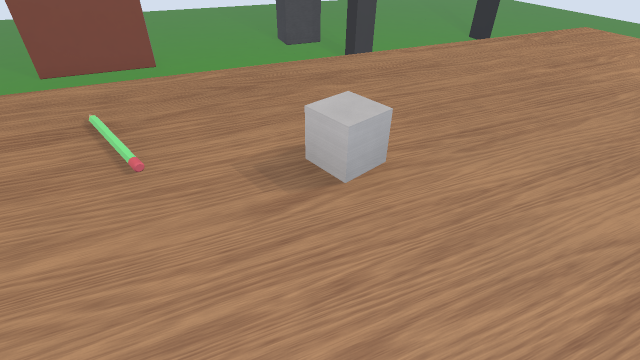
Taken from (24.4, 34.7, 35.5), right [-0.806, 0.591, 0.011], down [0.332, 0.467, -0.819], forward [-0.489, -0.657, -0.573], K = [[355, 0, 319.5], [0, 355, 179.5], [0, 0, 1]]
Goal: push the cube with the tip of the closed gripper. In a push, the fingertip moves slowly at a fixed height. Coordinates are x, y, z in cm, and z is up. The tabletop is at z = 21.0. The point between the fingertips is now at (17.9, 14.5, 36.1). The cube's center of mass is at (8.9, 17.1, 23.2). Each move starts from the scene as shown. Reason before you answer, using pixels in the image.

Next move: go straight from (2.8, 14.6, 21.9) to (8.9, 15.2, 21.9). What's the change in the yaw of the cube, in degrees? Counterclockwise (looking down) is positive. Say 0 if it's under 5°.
Center of mass: (346, 134)
Path: (380, 118) to (330, 139)
Looking along the push, its line passes 1.9 cm right of the center of mass.
Pushing on the right turns it counterclockwise.
Answer: 55

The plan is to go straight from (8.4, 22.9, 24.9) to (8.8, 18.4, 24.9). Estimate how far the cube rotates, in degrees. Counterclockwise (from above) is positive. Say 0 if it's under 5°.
Center of mass: (346, 134)
Path: (416, 144) to (361, 119)
The line of the push goes through the center of mass.
That leaves almost no lever to turn it.
Answer: 0
